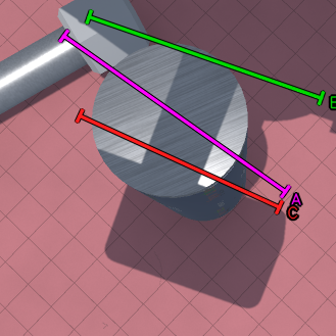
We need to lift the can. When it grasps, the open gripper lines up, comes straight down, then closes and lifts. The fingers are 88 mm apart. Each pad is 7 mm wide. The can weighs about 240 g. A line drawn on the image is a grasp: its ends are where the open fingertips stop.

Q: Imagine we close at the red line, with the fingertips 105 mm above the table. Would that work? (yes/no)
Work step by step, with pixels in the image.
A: Open fingertips: (79, 115) and (279, 207)
Way in: clear.
The fingers overlap it by 29 mm from their tips.
Width at the pads: 52 mm
Once gripped, the pads press on it about 5° from head-on.
Weight: about 240 g
Center of mass: (191, 157), 9 mm horizontally from the middle of where it's gripped
The pads can hold that.
Answer: yes
